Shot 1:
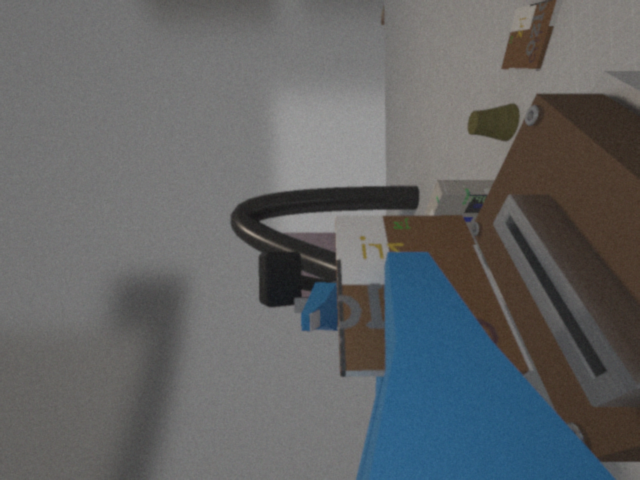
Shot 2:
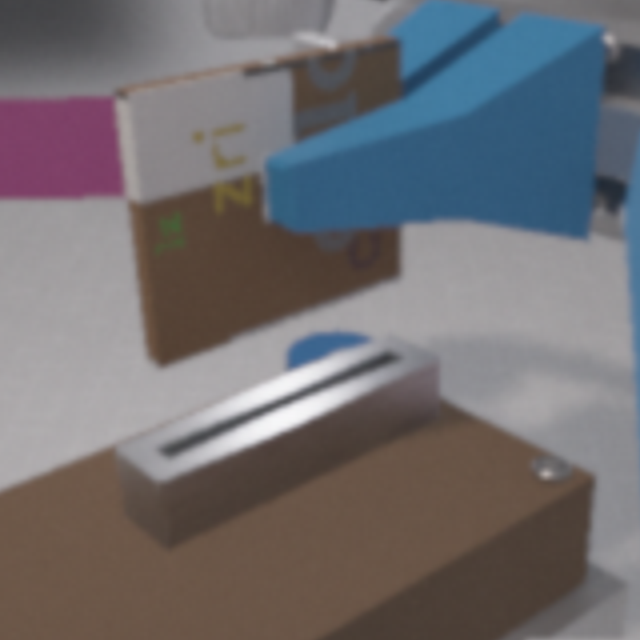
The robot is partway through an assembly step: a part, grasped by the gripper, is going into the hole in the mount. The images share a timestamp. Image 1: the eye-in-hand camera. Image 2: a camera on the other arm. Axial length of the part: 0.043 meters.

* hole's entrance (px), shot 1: (543, 280)
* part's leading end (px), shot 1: (488, 280)
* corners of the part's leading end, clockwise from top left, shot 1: (462, 215), (534, 370), (526, 376), (459, 223)
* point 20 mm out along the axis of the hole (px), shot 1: (472, 280)
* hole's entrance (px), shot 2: (288, 399)
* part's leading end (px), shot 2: (283, 318)
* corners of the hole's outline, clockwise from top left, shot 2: (155, 448), (389, 350), (404, 357), (169, 457)
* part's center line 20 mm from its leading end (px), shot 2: (277, 205)
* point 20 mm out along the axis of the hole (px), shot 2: (282, 294)
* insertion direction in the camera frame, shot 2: [0.02, 0.89, 0.46]
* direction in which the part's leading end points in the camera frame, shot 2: [0.02, 0.89, 0.46]
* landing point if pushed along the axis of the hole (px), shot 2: (288, 399)
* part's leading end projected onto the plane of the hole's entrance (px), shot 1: (543, 280)
